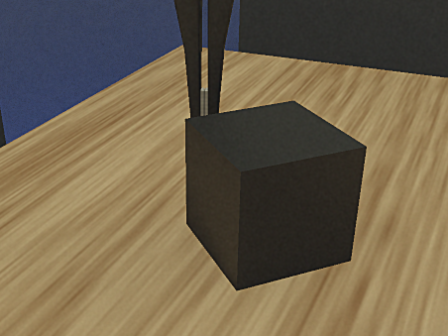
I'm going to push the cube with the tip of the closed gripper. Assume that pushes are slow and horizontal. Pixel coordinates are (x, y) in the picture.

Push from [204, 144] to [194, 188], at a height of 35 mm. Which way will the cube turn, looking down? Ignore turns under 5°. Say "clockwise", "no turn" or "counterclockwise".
counterclockwise
